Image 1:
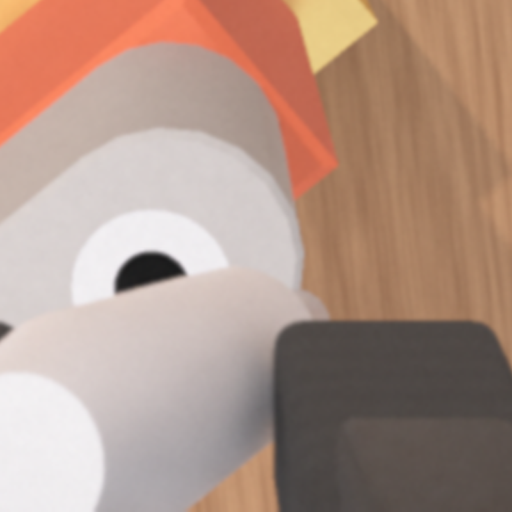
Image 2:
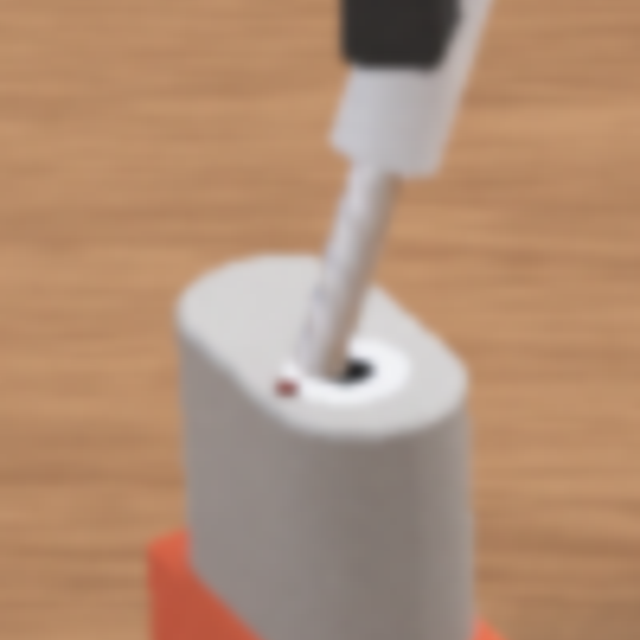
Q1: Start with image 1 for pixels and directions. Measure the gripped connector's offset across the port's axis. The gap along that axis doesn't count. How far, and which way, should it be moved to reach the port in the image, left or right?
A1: 8.2 mm left
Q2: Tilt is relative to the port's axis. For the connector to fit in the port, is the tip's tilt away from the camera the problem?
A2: Yes
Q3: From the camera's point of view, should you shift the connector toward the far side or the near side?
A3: The near side
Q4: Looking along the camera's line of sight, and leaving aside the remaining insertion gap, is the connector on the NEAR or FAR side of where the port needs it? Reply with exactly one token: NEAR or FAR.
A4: FAR
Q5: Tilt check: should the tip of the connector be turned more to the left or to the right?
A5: left
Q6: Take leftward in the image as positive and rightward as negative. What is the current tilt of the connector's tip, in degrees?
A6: -12°
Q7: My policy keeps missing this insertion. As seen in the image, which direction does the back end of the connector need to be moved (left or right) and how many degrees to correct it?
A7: Right, 12 degrees
